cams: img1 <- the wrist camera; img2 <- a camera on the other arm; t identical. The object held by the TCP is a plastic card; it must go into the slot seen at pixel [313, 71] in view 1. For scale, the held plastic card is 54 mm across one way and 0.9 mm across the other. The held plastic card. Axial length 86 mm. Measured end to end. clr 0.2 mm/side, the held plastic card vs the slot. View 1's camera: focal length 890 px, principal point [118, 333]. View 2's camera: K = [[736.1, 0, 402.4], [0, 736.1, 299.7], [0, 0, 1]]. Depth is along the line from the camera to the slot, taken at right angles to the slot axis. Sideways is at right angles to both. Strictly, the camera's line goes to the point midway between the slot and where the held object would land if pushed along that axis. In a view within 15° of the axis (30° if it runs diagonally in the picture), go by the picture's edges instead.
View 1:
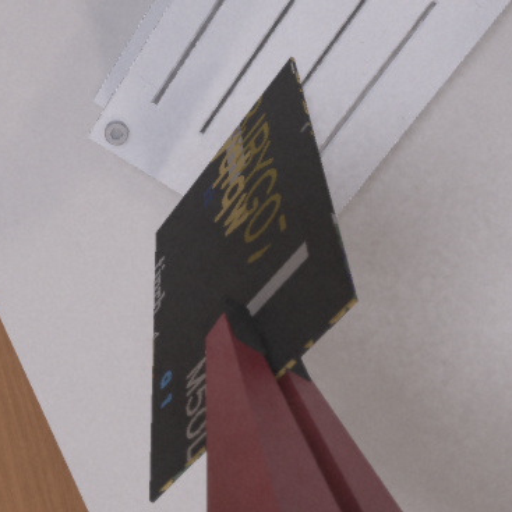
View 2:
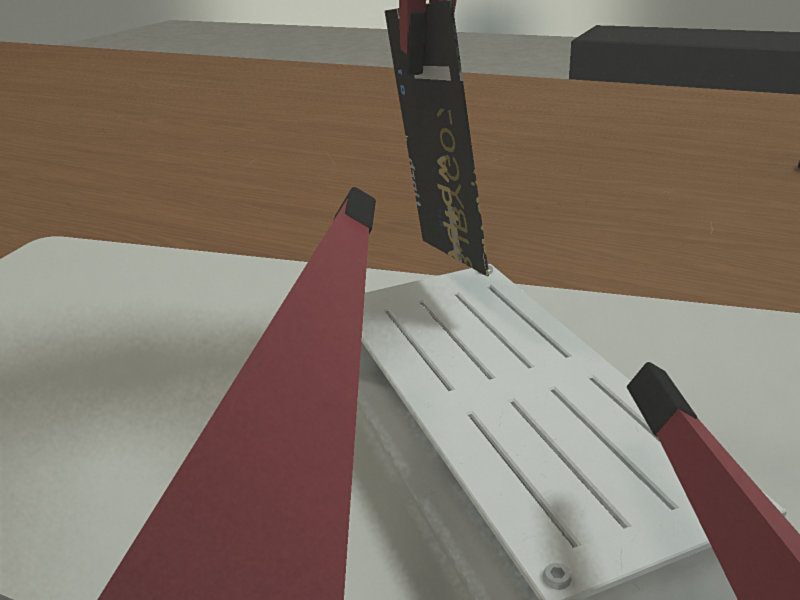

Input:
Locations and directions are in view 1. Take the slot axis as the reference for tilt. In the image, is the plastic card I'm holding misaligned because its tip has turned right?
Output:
Yes

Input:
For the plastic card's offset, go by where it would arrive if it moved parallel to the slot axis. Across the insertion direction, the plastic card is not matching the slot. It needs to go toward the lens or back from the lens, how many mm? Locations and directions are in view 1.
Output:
Toward the lens, 2 mm.

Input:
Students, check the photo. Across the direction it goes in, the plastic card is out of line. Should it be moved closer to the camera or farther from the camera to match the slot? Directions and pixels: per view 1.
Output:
Closer

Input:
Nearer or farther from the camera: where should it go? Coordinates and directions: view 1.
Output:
nearer

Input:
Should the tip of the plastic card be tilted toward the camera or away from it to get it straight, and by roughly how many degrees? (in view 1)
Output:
Away from the camera, 8°

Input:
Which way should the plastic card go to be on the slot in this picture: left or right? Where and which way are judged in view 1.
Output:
right

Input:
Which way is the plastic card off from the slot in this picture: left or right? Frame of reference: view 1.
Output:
left

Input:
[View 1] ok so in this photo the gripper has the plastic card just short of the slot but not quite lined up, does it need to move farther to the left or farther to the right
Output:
farther to the right
